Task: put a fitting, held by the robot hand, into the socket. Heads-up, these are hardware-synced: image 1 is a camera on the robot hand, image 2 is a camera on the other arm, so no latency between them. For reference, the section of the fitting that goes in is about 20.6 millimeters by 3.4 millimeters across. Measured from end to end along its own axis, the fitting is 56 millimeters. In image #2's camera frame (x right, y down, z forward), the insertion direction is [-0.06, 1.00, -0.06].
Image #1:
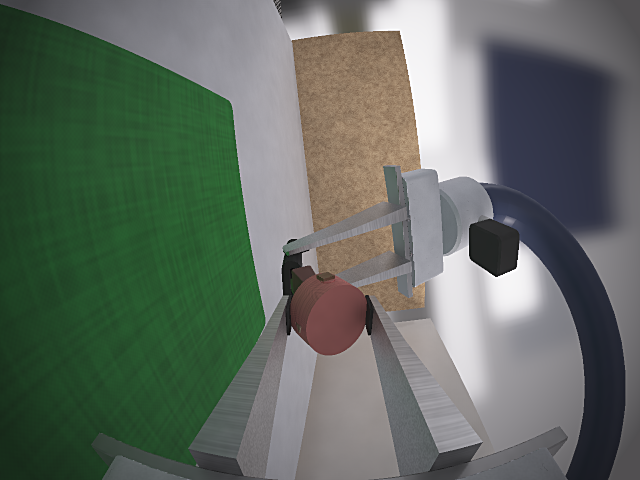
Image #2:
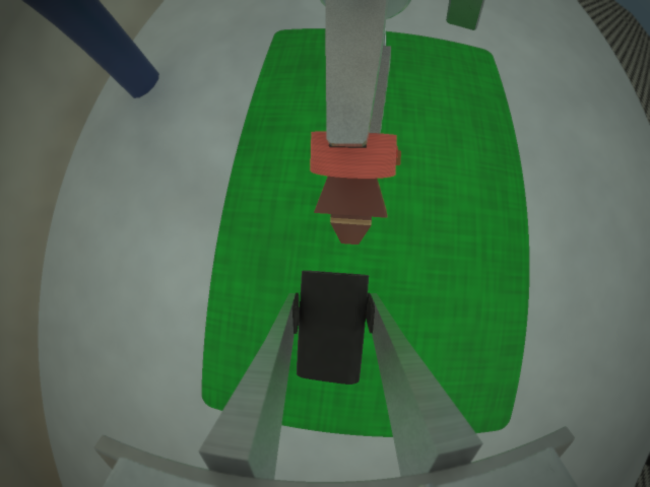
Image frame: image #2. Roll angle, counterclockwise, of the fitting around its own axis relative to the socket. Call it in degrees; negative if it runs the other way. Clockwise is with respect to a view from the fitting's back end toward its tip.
3
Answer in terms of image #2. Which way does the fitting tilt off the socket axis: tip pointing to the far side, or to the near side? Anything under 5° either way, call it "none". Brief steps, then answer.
If it were straight, the fitting would be seen about 92° from end-on
It's seen about 66° from end-on
Its back end leans 92 - 66 = 26° to the near side, so its tip points to the far side
Answer: far side
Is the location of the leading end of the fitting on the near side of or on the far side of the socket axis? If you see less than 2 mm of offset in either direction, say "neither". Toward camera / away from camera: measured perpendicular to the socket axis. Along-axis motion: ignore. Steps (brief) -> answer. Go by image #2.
Image #2: tip at [349, 243], socket at [338, 273]
Image #1: tip at [291, 285], socket at [292, 282]
Let g be the gap along the axis, d the offset away from image #2's camera, and s the offset to the right in image #2
s ≈ 5.0 mm
In image #2 it looks 15.9 mm out along the axis: 1.0 g + 0.07 d = 15.9
In image #1 it looks -0.5 mm across the axis (right is positive): -0.97 d - 0.25 s = -0.5
Solving: g = 16.0 mm, d = -0.8 mm
Answer: neither
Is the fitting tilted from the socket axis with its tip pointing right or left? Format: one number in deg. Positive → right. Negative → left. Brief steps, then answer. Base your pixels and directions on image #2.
Tip at [349, 243]
30 mm back along its center line: [352, 186]
If it were straight, that would be at [352, 187]
The difference has a component of 1.0 px left
At about 1.97 px/mm, that's 1.0 / 1.97 = 0.5 mm
Its back end leans asin(0.5 / 30) = 1° that way, so its tip points right
Answer: 1
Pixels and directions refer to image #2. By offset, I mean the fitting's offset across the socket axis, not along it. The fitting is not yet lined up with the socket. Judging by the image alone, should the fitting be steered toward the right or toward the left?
Toward the left
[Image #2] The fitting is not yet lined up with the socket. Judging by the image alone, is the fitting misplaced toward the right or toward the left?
Toward the right
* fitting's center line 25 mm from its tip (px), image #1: [309, 299]
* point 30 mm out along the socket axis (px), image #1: [291, 301]
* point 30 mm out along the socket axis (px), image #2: [341, 216]
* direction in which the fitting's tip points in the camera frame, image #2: [-0.01, 0.92, 0.39]
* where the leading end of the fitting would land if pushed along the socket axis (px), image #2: [347, 274]
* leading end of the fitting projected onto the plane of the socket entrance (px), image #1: [292, 275]
